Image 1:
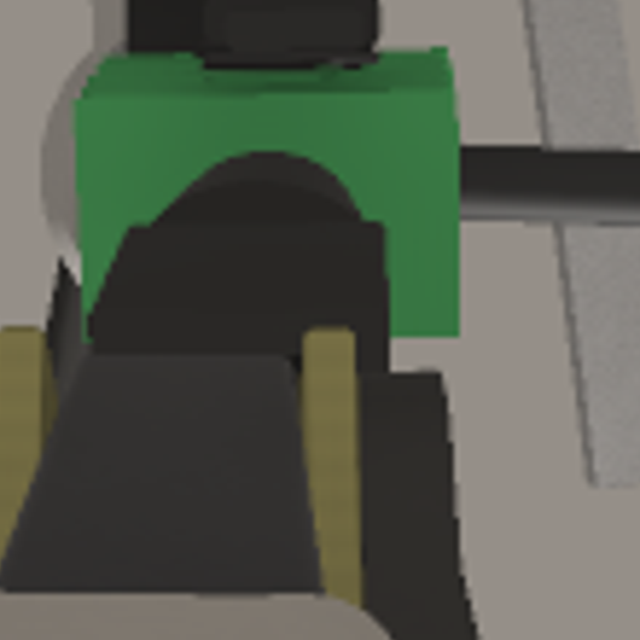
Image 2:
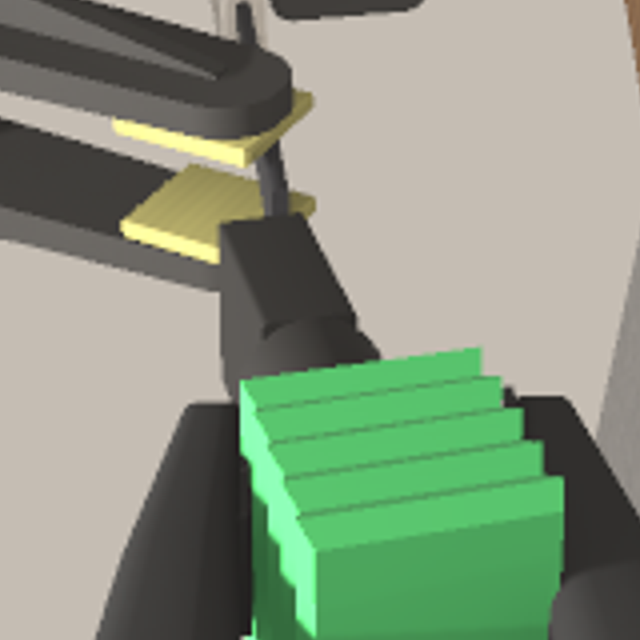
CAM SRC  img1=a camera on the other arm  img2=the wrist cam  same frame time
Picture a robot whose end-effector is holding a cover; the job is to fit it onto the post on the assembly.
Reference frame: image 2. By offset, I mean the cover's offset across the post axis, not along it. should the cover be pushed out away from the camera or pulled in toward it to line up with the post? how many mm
pushed out away from the camera, 3.6 mm
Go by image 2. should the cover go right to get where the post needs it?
yes
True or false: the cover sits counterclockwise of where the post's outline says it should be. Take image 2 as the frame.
False.
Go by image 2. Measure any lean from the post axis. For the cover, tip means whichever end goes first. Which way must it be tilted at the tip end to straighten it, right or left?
right
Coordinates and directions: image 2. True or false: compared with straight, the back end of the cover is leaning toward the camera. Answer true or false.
true
